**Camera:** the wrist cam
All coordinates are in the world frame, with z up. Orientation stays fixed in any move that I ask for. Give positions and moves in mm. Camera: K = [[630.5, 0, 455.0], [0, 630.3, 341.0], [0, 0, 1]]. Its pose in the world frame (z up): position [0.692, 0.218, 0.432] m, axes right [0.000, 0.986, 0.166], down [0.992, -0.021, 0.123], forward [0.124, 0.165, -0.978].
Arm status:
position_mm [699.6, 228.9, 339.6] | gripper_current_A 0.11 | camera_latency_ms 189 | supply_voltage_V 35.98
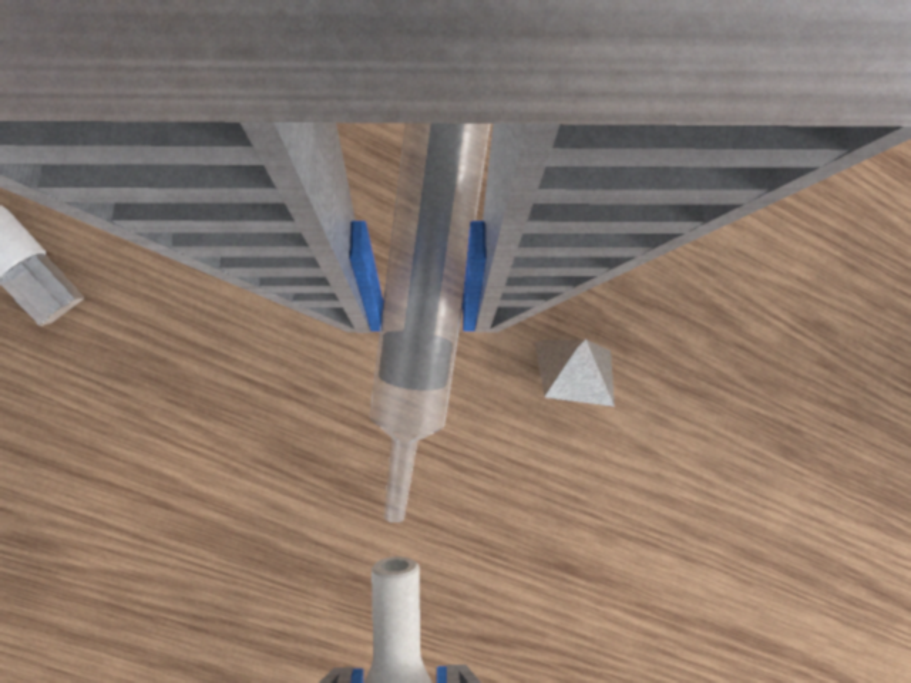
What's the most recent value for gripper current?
0.11 A
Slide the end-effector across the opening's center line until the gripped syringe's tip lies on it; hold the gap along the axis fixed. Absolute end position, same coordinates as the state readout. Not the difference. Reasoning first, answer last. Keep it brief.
Now at [699.6, 228.9, 339.6]
Move by [0.1, 0.2, -1.6]
x: 699.6 + 0.1 = 699.7
y: 228.9 + 0.2 = 229.1
z: 339.6 - 1.6 = 338.0
Final answer: [699.7, 229.1, 338.0]
